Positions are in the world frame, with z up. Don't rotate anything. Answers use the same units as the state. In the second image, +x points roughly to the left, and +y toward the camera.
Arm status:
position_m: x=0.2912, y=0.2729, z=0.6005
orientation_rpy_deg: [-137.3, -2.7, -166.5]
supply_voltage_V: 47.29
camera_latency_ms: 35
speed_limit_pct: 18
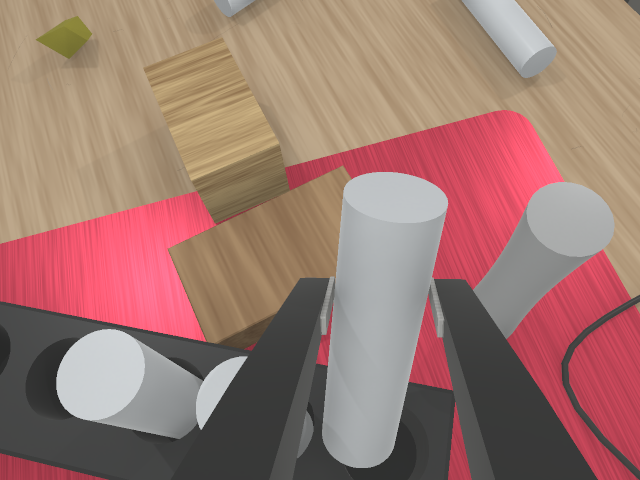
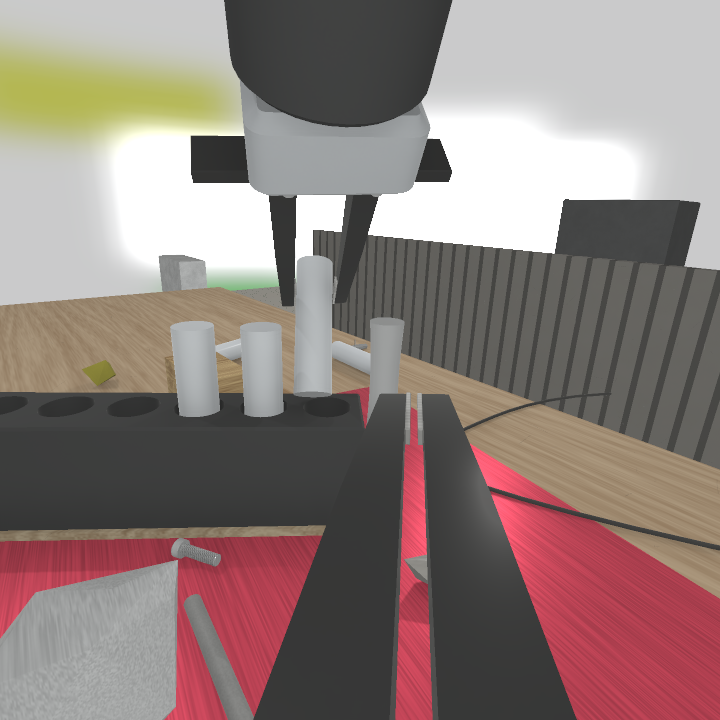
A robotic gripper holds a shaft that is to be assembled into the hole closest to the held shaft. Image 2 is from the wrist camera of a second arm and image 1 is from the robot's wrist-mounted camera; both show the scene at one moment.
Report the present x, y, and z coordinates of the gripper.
x=0.2912, y=0.2729, z=0.6005
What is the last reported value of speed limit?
18%
